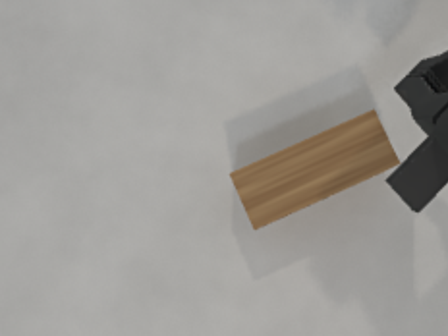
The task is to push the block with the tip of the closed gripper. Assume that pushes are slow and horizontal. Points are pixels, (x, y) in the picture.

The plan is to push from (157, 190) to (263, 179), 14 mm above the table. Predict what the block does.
It slides along with almost no turn.
